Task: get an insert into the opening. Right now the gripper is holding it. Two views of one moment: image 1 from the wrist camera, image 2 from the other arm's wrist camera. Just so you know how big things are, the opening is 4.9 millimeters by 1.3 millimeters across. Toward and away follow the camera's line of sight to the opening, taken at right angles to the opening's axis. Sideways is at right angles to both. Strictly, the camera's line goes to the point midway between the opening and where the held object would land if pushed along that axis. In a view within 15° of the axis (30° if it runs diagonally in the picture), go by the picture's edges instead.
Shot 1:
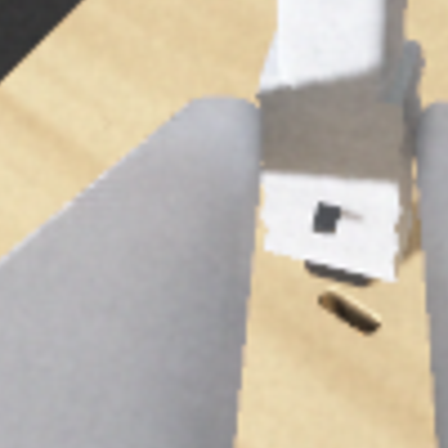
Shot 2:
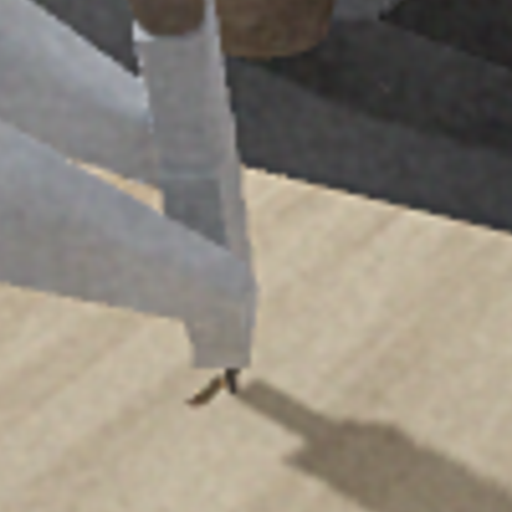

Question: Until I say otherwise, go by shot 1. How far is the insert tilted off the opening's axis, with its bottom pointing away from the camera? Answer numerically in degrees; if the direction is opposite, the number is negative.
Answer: 12
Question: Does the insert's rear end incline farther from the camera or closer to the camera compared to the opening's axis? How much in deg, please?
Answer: Closer, 12°
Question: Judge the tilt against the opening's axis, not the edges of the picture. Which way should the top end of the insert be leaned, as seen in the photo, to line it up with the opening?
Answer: Left
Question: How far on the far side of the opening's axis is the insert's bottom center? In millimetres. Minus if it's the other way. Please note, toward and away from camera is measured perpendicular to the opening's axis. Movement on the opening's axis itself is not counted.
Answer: 2.3
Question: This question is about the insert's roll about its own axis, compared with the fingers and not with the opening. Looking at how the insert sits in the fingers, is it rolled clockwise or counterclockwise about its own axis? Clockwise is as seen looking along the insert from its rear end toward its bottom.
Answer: Clockwise
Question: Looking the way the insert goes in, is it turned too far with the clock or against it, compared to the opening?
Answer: Against it
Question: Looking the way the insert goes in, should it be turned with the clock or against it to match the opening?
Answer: With it
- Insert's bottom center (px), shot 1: [337, 277]
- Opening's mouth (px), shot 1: [349, 311]
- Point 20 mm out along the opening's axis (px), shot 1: [251, 150]
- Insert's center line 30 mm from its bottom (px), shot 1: [342, 34]
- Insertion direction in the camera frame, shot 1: [0.28, 0.67, 0.69]
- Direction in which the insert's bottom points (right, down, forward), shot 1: [-0.02, 0.64, 0.77]
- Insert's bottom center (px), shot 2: [235, 376]
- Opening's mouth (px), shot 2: [209, 390]
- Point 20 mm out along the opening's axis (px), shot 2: [189, 180]
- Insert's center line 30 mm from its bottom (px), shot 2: [191, 118]
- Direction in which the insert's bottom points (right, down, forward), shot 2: [0.08, 0.70, 0.71]
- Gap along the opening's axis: 0.7 mm
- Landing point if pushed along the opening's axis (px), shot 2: [235, 383]
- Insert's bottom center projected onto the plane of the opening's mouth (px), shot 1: [340, 282]
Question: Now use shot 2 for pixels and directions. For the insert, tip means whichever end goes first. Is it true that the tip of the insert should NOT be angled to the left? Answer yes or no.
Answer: no
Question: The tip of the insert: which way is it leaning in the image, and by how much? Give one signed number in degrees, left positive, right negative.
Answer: -3°
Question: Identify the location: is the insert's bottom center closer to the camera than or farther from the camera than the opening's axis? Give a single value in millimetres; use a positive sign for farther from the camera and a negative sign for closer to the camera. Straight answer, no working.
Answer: 0.8
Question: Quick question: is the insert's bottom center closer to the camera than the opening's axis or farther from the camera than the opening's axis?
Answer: Farther
